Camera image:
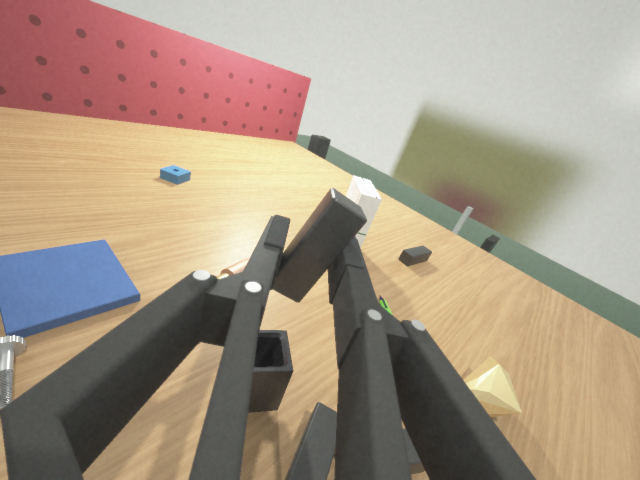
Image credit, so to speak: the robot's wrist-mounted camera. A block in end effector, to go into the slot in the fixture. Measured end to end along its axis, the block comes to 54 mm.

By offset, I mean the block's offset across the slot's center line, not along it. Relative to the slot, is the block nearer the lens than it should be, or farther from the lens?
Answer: Farther
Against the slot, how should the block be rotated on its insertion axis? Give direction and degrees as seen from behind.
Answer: Anticlockwise 14°
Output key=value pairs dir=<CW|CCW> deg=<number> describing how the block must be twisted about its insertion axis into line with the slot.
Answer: dir=CCW deg=14
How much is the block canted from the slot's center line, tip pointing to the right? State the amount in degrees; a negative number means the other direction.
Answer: -18
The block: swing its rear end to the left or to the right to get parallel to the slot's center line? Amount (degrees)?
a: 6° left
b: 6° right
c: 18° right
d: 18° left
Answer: d
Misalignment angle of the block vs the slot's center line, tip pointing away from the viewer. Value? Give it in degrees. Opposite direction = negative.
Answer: -6
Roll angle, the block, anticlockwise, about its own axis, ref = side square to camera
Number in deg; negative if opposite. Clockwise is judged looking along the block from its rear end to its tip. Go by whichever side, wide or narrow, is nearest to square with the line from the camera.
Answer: 17
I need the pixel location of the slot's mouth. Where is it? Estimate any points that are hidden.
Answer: [266, 349]
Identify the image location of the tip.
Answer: [284, 285]
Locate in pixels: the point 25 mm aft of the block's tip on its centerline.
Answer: [312, 249]
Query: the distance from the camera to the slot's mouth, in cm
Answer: 17.8 cm
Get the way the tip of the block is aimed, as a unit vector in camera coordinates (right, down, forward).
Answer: [-0.58, 0.74, 0.34]
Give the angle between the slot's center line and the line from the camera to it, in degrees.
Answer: 38
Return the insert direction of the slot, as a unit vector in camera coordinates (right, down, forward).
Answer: [-0.29, 0.83, 0.47]
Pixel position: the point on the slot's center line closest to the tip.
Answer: [285, 288]
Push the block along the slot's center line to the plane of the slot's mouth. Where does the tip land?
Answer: [266, 346]
